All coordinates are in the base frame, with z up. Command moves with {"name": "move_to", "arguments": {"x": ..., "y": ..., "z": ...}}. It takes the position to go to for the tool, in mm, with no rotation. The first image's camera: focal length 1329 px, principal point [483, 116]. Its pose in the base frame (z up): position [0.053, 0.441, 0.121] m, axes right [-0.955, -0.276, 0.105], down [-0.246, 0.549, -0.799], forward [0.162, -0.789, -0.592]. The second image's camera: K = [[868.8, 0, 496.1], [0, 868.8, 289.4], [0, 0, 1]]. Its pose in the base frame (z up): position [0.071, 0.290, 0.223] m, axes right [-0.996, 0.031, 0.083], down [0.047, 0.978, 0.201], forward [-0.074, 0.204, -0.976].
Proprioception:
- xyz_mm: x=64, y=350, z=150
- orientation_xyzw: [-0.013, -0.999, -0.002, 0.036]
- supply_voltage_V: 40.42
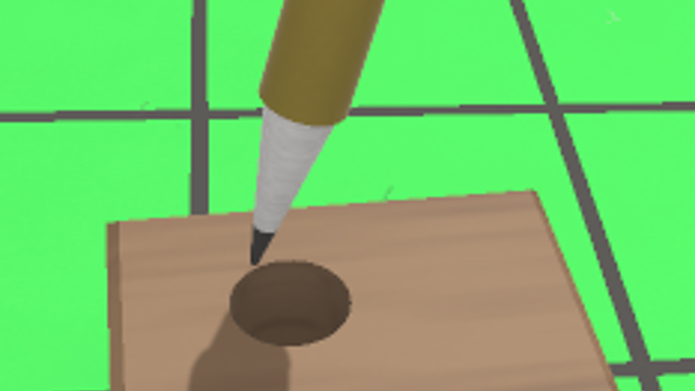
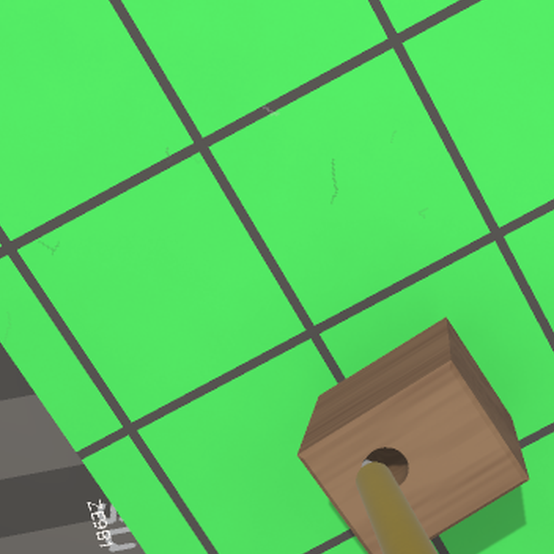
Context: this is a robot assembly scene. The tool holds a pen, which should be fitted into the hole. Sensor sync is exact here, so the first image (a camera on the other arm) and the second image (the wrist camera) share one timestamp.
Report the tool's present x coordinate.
64
